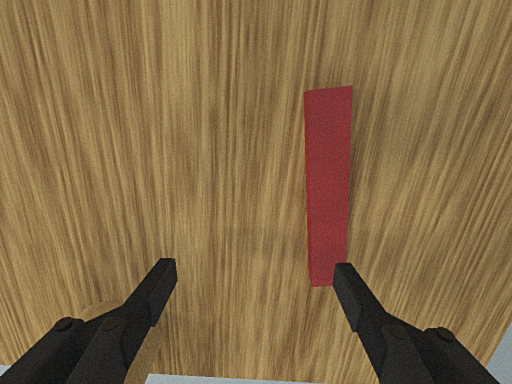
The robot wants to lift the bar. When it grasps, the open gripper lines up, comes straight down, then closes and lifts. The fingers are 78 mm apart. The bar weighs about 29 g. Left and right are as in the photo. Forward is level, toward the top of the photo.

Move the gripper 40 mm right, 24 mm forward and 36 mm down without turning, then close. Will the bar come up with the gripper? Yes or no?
Yes
